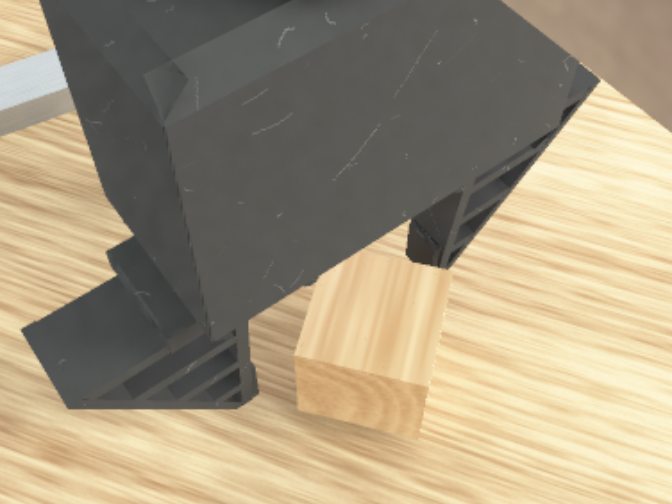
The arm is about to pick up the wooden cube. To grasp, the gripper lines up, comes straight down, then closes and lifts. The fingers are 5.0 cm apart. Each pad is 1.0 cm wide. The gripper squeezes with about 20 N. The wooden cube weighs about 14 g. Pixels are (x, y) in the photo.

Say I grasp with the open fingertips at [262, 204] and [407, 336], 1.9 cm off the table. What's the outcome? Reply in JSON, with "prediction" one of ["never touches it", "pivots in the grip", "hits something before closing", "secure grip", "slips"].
{"prediction": "hits something before closing"}
